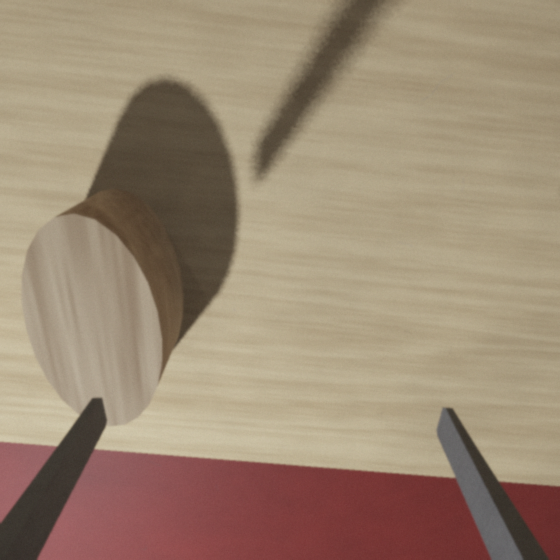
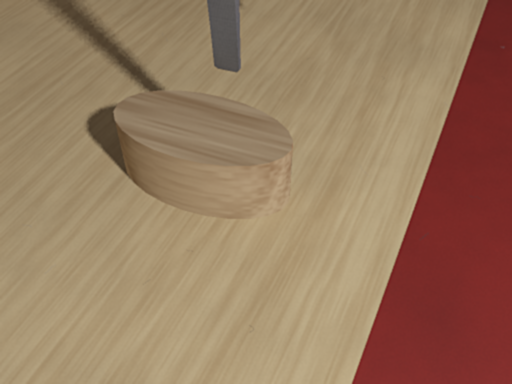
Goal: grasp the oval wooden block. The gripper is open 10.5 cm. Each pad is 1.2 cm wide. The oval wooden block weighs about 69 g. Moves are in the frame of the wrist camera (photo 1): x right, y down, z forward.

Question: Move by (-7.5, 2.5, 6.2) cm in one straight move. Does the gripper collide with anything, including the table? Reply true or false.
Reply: false
